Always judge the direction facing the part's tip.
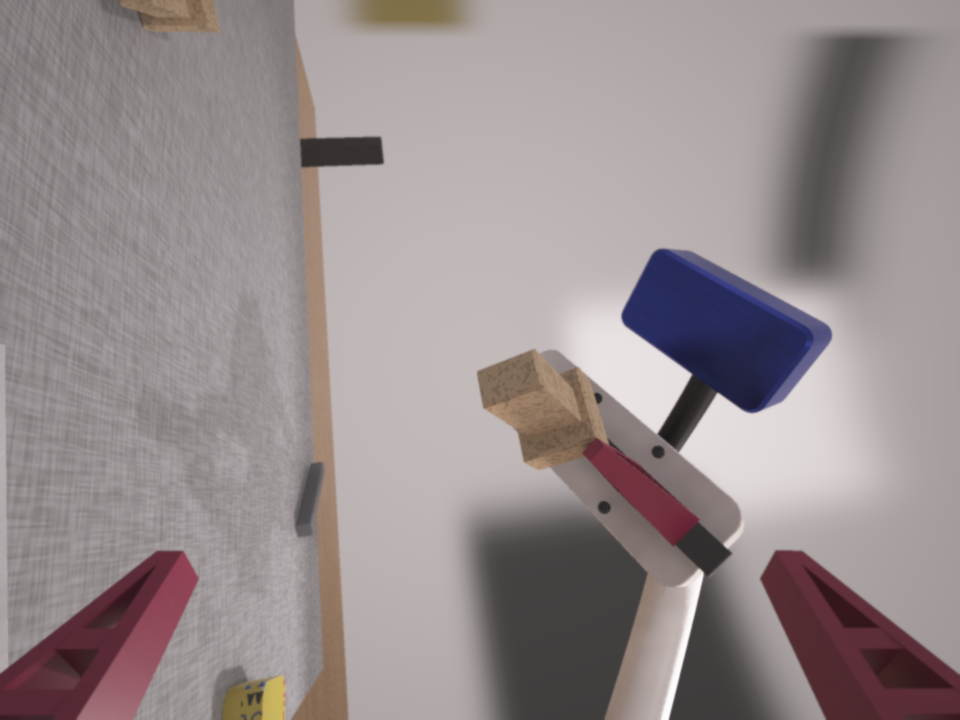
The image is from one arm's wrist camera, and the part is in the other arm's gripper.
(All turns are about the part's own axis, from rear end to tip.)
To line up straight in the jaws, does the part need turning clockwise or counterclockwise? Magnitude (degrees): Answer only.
Counterclockwise, 30°
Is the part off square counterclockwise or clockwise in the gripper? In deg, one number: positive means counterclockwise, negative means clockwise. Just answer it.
-30
